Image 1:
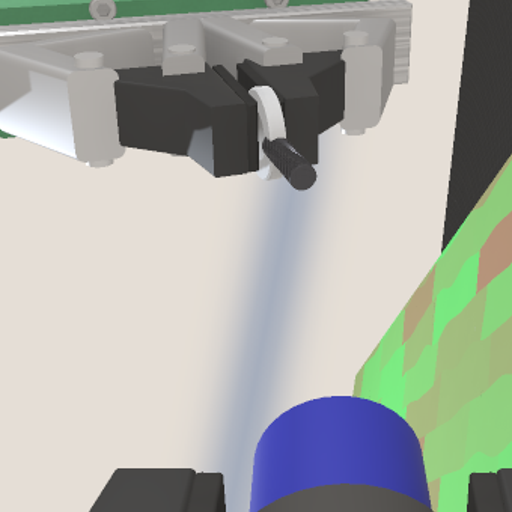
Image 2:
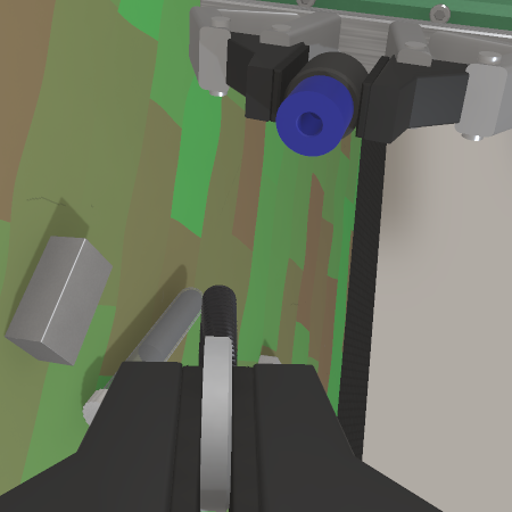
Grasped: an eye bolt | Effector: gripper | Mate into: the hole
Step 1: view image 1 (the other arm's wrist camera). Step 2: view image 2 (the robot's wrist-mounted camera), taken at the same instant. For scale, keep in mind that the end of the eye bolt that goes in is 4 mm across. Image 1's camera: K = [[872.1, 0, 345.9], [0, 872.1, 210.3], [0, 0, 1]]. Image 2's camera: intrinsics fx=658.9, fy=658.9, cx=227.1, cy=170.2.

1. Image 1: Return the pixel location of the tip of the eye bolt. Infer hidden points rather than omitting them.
(303, 177)

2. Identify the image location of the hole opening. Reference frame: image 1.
(338, 464)

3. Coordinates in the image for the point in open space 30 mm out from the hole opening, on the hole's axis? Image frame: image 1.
(330, 276)

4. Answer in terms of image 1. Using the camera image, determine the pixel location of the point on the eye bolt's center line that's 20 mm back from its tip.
(261, 129)

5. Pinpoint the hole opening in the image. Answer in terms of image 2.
(309, 124)

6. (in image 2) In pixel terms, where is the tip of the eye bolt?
(219, 298)

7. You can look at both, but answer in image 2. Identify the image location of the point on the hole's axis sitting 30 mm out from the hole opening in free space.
(262, 192)

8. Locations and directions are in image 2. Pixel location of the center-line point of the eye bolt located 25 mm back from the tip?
(215, 485)

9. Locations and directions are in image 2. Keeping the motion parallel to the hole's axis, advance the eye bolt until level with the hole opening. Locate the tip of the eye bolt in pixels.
(325, 125)

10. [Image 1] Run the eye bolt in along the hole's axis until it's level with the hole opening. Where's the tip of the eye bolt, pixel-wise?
(298, 463)

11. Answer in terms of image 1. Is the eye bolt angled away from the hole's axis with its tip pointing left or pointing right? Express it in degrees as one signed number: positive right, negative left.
20

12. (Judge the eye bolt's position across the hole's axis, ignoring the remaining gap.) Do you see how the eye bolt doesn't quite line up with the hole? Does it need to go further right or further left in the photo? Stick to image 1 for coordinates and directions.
It needs to go further right.

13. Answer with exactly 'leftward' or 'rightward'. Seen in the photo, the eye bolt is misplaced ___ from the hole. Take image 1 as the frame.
leftward

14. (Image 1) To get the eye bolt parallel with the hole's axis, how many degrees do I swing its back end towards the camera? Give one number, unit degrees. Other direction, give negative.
-1
